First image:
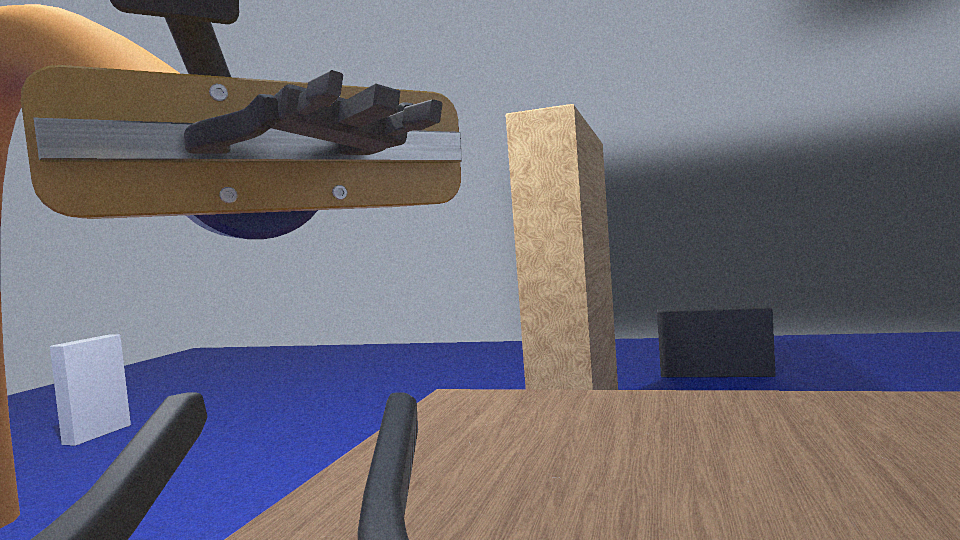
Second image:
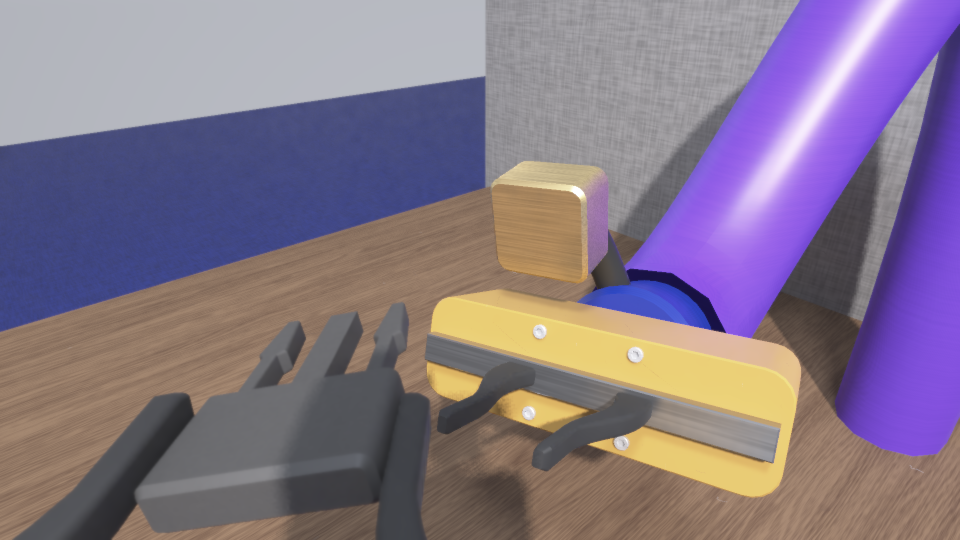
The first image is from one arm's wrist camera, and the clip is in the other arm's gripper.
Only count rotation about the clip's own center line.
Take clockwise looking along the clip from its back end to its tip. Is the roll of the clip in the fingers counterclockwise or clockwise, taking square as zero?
Counterclockwise
